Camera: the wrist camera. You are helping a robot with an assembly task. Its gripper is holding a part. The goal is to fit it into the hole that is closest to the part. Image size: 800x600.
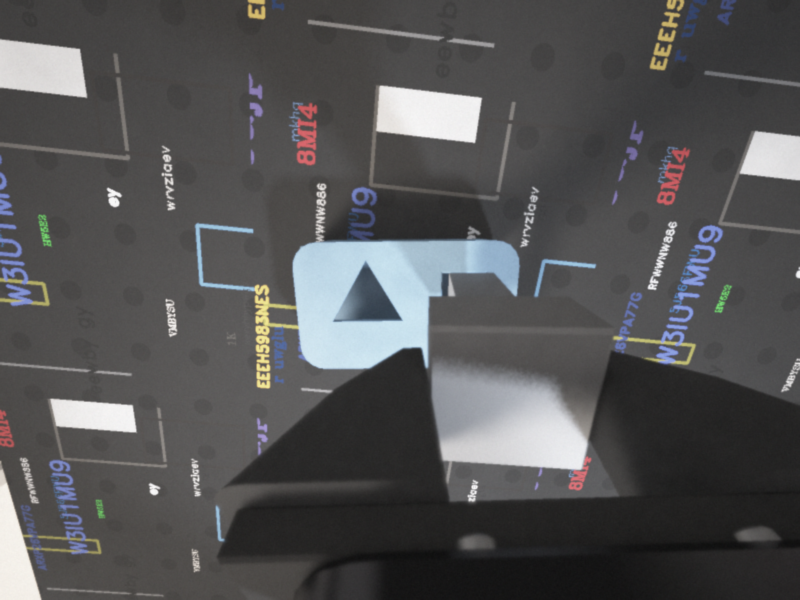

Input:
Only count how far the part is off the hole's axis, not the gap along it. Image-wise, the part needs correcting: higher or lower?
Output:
Lower
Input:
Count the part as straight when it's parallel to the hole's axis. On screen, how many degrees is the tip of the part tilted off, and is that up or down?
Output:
5°, up
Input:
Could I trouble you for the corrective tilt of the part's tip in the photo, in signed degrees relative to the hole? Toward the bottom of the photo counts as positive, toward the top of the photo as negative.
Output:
+5°
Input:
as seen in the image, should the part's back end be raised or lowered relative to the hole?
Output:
it should be raised.
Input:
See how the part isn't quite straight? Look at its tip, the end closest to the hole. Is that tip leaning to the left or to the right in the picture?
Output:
Right
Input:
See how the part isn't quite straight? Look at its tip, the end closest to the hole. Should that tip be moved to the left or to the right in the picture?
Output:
Left
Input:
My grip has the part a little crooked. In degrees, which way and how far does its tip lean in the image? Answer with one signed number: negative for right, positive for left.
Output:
-6°
